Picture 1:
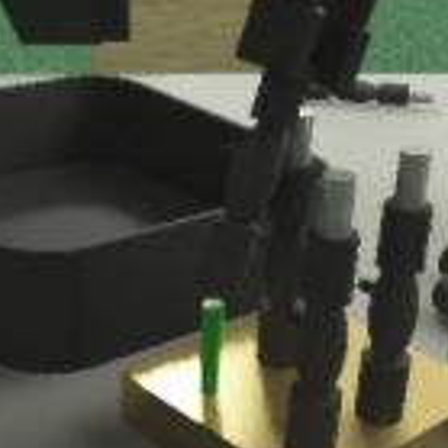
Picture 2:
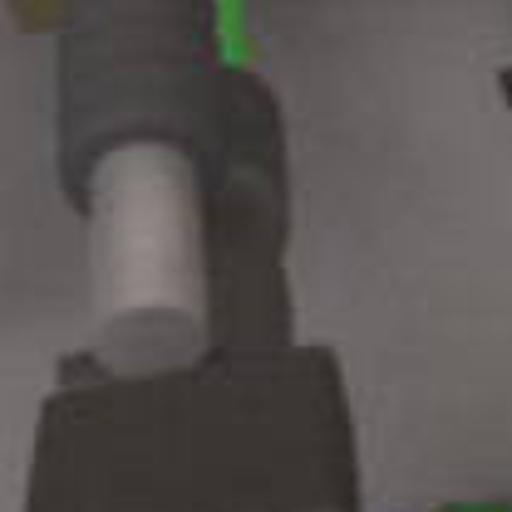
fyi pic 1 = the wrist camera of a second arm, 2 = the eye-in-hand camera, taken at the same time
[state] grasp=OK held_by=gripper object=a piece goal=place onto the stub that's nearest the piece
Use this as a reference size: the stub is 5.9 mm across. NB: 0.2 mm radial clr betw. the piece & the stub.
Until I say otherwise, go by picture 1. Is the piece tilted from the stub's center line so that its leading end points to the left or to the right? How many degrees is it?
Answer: 15° left
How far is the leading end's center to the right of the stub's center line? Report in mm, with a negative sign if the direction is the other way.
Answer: 0
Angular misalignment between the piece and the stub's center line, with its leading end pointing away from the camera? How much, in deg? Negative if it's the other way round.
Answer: -13
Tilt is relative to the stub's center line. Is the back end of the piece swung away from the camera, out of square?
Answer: Yes
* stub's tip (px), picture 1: (213, 304)
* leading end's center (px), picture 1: (216, 285)
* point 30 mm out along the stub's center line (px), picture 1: (219, 204)
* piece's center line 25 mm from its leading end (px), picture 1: (245, 201)
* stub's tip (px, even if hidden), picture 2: (216, 92)
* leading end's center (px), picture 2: (212, 125)
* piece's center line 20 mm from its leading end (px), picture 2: (209, 233)
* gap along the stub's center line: 5 mm
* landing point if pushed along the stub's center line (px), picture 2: (209, 85)
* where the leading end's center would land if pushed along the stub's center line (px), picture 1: (215, 302)
